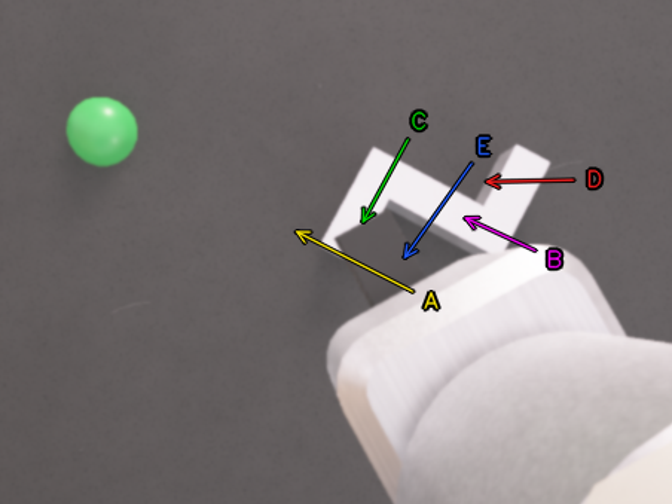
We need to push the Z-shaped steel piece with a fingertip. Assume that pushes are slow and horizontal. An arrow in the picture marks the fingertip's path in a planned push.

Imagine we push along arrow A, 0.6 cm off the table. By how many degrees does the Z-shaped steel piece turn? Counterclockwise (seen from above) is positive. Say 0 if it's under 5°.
-26
